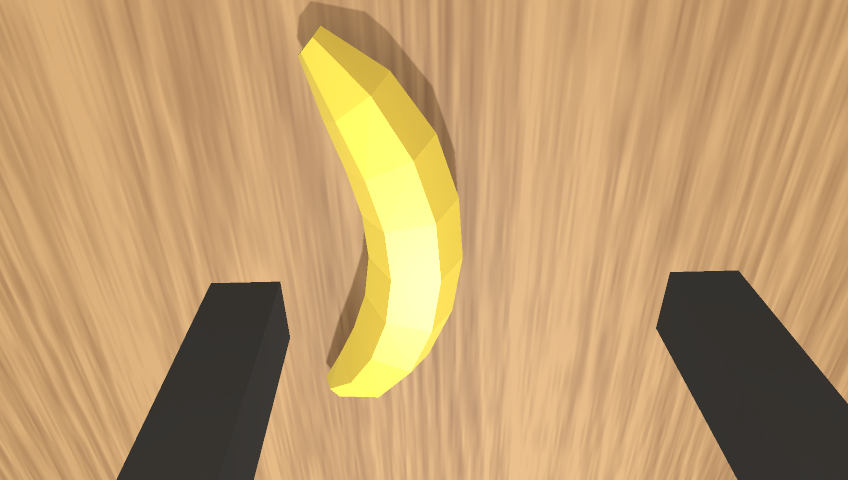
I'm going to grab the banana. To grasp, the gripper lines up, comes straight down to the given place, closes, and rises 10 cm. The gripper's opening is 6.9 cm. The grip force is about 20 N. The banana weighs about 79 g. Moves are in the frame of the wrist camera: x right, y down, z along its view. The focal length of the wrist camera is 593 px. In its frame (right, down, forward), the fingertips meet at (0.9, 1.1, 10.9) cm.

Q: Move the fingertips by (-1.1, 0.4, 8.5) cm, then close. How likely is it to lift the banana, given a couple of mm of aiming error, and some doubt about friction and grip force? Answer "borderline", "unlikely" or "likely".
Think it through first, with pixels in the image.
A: Open fingertips: (313, 290) and (524, 285)
Their height above the table: 3.2 cm
Way in: clear.
Between the pads: nothing. They close 0.3 cm short of it.
Answer: unlikely
